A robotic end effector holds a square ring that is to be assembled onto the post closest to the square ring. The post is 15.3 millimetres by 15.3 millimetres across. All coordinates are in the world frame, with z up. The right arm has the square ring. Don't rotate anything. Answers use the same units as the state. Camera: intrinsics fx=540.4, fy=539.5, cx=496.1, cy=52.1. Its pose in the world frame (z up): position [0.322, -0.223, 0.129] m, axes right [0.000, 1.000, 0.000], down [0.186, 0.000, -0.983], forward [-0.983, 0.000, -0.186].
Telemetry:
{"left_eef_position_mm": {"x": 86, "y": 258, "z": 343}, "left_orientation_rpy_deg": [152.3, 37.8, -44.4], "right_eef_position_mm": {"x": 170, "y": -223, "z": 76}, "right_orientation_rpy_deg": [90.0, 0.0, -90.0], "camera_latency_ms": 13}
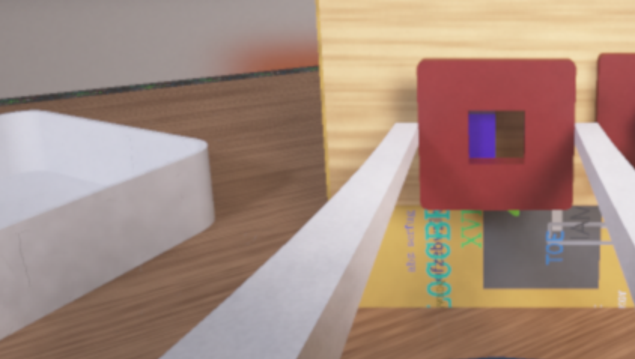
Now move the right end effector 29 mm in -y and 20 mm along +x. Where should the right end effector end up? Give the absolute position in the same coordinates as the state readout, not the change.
{"x": 190, "y": -252, "z": 76}
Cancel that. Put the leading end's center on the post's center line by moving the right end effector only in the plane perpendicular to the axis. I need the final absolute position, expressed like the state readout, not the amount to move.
{"x": 170, "y": -231, "z": 73}
